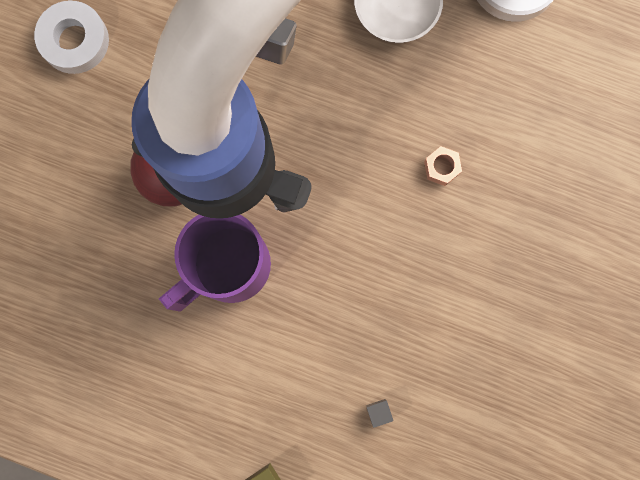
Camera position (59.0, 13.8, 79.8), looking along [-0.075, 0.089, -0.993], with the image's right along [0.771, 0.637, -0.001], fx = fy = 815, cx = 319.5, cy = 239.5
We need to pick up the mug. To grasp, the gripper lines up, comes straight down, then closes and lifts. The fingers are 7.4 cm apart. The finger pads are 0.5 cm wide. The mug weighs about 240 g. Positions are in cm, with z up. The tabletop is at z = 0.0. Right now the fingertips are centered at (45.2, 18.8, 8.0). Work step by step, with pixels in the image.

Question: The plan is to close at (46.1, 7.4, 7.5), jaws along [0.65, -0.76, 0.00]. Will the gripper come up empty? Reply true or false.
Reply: Open fingertips: (162, 256) and (161, 340)
Their height above the table: 7.5 cm
Way in: clear.
The fingers overlap it by 1.4 cm from their tips.
They only catch its edge, so the first finger pushes it aside.
Answer: true
